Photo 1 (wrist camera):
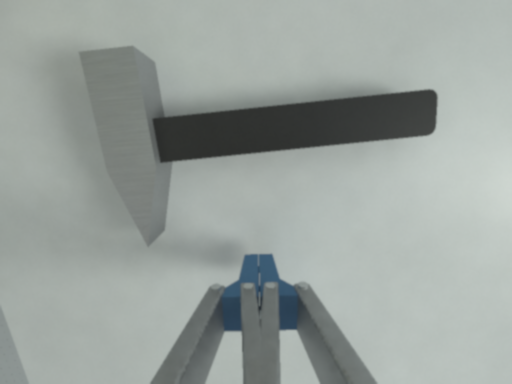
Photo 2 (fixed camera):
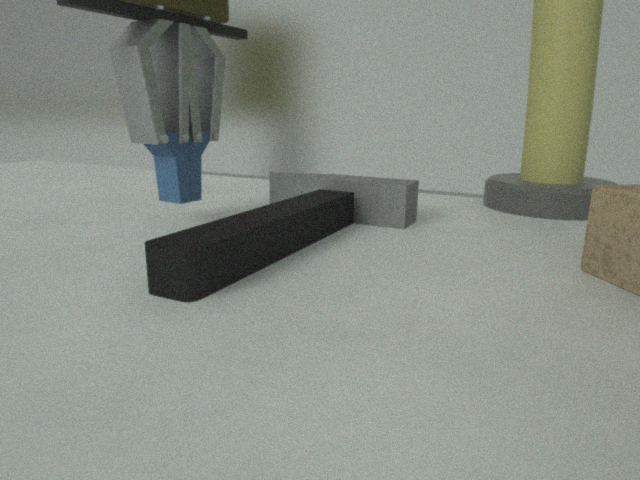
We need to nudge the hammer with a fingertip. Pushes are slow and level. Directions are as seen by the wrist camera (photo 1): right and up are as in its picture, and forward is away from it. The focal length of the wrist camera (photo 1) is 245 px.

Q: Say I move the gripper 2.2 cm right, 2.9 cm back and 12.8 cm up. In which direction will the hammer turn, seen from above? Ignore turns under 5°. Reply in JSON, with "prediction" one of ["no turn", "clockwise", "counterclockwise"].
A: {"prediction": "counterclockwise"}

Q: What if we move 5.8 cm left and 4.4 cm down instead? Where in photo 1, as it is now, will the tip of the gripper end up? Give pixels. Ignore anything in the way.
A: (166, 338)

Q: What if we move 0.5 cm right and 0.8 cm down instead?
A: (266, 280)
